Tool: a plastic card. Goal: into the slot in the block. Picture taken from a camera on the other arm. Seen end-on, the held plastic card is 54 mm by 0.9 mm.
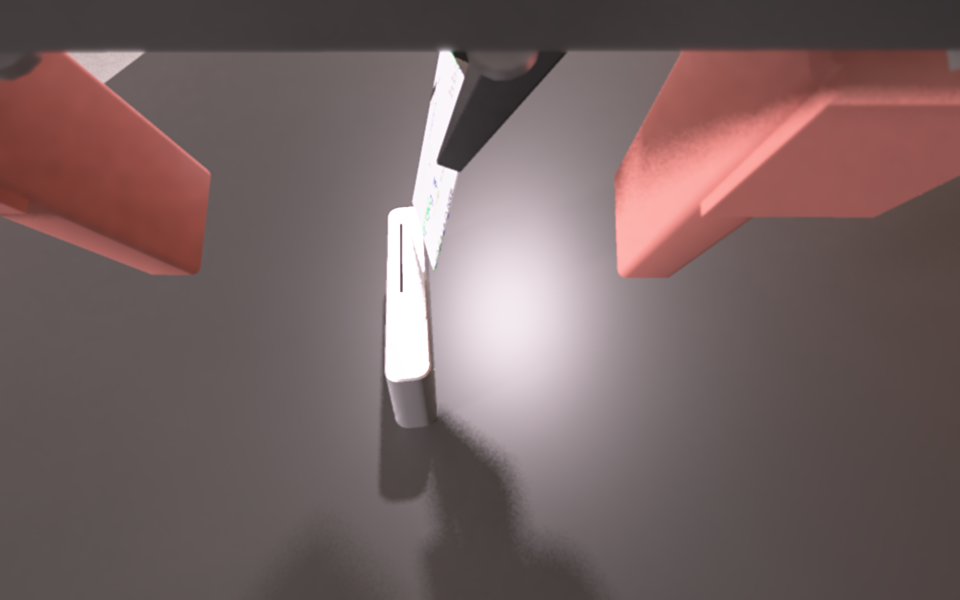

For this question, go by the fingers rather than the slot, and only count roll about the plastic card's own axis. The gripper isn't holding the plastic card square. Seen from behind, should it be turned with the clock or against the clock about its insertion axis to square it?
It should be turned with the clock.
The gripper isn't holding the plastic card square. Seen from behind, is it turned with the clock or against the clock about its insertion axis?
It's turned against the clock.
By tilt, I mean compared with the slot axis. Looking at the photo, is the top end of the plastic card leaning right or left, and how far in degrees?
Right, 15°
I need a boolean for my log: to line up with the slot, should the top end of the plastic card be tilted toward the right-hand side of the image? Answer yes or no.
no
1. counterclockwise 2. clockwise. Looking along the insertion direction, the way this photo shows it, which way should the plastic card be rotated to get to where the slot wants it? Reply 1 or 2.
2
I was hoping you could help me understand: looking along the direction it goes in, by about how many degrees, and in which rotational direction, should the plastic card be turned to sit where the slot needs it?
10° clockwise
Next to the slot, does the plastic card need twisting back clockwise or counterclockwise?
clockwise
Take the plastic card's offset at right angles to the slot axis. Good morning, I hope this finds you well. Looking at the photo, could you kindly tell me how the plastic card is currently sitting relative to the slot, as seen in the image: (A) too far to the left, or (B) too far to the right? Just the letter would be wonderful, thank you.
B
